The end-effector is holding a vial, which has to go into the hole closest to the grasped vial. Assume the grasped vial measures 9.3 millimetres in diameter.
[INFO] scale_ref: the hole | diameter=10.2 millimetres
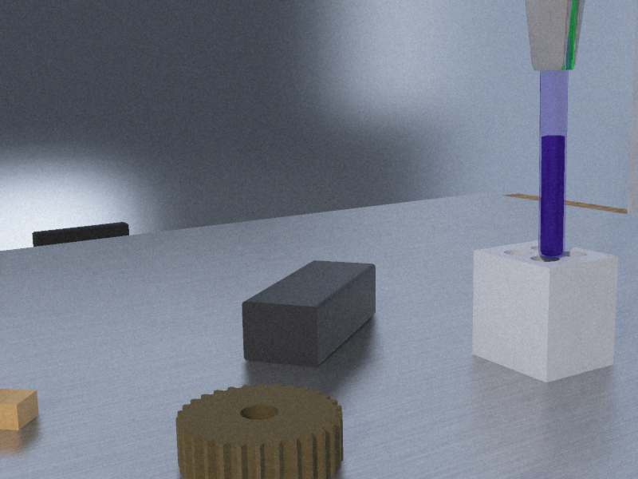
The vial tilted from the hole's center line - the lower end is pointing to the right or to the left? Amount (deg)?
1 degree right
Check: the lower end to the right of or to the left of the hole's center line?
right
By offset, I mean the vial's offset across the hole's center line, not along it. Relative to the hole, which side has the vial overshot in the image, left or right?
Right
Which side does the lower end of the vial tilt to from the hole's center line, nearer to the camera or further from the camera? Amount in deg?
6 degrees further
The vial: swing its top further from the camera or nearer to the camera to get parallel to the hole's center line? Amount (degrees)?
6 degrees further
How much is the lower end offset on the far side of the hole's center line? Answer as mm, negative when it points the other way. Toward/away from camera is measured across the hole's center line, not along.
3.3
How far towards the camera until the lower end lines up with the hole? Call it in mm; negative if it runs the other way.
3.3
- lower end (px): [551, 255]
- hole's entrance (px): [545, 258]
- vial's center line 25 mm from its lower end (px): [552, 188]
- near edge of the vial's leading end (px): [551, 258]
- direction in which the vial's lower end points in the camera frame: [0.06, 0.96, 0.27]
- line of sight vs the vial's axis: 73 degrees
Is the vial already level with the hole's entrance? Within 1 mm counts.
yes
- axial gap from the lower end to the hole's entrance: 0.6 mm
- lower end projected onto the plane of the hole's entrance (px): [551, 257]
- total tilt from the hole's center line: 6 degrees
